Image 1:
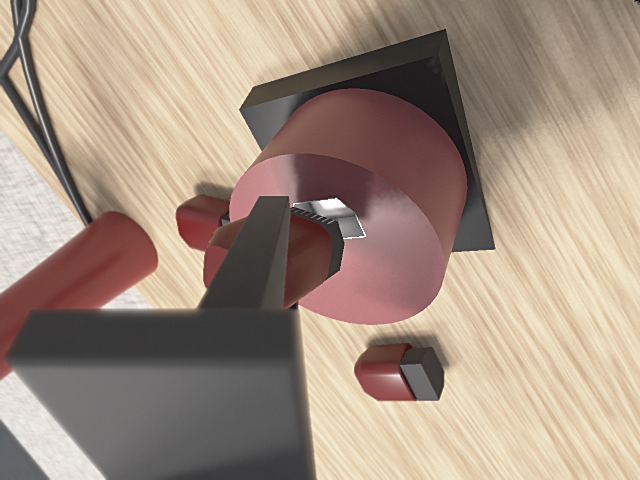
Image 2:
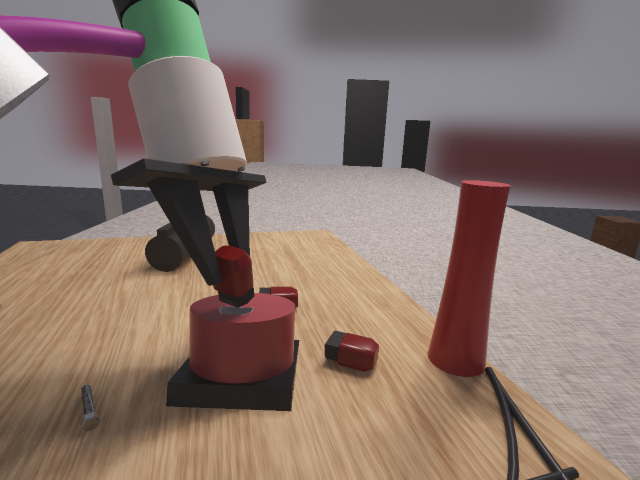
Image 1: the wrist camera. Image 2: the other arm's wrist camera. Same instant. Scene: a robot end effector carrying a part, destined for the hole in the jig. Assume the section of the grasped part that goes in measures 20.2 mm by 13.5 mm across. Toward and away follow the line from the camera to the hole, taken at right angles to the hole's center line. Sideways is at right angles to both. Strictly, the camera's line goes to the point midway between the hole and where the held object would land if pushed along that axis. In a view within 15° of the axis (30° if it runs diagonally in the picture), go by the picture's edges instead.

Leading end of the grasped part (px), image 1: [312, 236]
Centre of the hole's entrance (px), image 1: [324, 220]
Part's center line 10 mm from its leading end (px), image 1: [292, 246]
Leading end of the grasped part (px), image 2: [235, 298]
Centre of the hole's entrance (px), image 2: [235, 310]
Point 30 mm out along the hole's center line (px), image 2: [236, 264]
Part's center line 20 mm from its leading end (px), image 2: [231, 272]
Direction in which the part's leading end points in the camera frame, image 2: [-0.02, 0.85, 0.52]
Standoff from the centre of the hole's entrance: 8.4 mm
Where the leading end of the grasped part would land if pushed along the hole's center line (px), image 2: [234, 311]
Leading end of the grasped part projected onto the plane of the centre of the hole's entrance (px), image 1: [323, 217]
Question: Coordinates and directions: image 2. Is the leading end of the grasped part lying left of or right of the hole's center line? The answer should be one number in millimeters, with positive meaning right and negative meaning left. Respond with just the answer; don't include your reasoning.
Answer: -0.3
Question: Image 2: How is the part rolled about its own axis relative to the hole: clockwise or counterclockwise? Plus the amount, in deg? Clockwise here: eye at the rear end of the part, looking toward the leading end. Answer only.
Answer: 23° clockwise
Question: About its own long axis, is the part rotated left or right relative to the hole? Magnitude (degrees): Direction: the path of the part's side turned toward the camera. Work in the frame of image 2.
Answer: 23° left
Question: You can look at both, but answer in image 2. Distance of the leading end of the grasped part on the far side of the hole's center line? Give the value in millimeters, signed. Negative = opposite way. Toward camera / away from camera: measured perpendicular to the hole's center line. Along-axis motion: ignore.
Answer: -1.2
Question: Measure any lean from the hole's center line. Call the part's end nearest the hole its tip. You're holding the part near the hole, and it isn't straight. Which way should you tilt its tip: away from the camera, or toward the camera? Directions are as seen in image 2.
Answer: toward
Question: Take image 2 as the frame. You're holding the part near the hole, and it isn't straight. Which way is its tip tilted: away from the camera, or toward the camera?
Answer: away
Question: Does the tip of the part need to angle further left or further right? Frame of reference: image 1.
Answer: Further left
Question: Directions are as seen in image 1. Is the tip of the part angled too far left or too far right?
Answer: Too far right
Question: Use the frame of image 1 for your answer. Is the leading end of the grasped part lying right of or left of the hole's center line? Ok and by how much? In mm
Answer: 0.9 mm left
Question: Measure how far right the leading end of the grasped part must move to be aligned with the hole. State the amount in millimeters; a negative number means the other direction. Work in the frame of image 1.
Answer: 0.9
